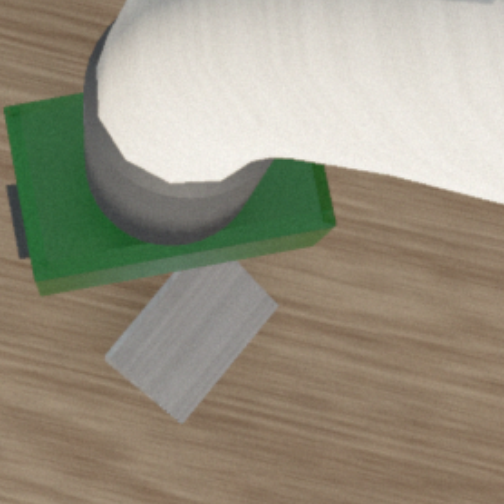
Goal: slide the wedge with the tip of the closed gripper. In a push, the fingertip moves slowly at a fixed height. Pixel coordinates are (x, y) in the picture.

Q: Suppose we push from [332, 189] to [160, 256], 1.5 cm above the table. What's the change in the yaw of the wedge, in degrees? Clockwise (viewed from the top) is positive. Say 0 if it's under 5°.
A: -36
